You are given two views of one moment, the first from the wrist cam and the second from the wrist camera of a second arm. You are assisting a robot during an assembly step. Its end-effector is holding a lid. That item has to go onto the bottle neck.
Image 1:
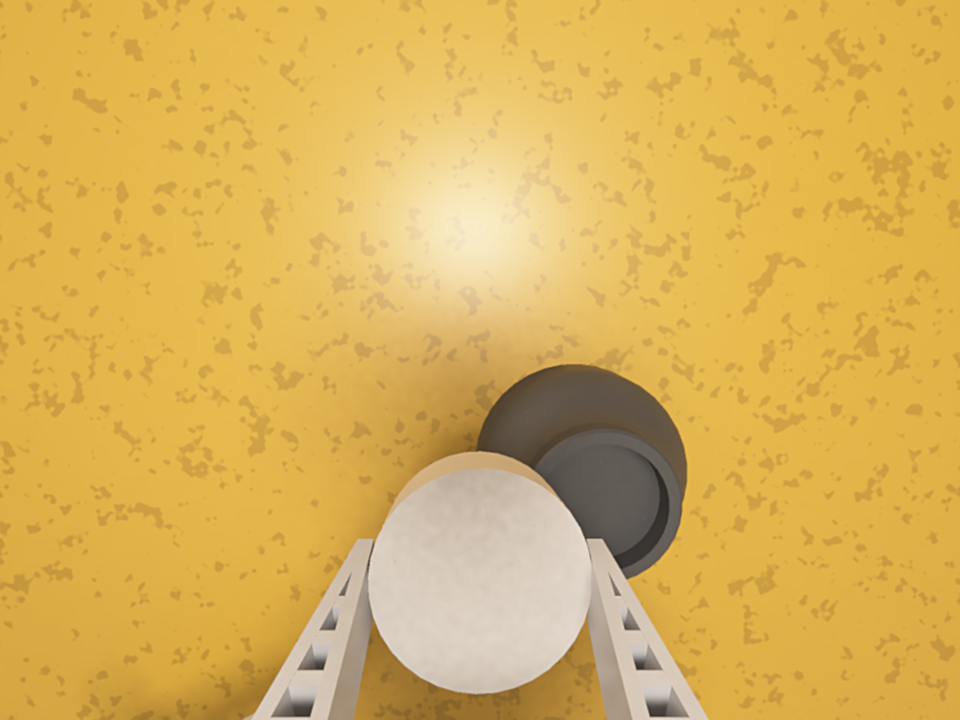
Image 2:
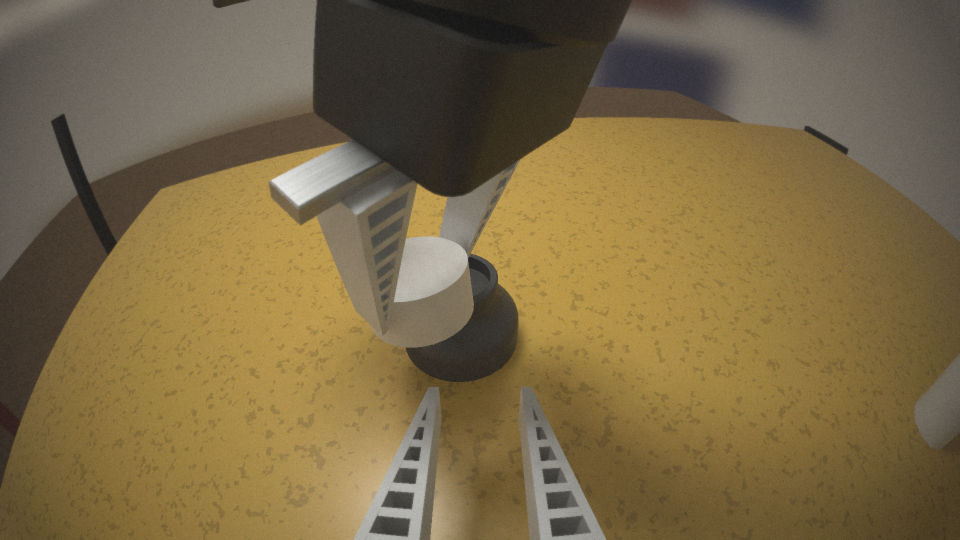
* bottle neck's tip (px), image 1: (603,508)
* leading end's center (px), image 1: (477,545)
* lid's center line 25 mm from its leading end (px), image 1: (480,576)
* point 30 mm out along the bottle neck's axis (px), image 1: (631,551)
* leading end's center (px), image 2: (420,309)
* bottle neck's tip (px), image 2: (456,276)
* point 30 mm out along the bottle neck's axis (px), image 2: (453,234)
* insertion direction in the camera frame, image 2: [0.01, 0.77, 0.63]
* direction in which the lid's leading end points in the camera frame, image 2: [0.09, 0.82, 0.56]
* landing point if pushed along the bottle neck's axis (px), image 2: (422,320)
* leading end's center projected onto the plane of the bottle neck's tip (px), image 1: (476,533)

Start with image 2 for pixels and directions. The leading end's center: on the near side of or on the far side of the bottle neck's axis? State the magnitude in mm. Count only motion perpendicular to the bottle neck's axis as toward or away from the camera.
near side, 33.9 mm

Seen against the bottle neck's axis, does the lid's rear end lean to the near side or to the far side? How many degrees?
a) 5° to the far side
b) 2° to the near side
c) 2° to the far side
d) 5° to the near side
a

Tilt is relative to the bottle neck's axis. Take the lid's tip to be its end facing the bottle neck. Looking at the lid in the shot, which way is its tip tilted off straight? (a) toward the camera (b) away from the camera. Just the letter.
a

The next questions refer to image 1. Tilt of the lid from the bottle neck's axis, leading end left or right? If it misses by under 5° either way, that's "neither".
neither

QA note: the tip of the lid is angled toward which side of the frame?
Left

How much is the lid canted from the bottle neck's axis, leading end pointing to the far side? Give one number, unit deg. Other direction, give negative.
6

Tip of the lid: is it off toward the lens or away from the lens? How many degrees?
Away from the lens, 6°
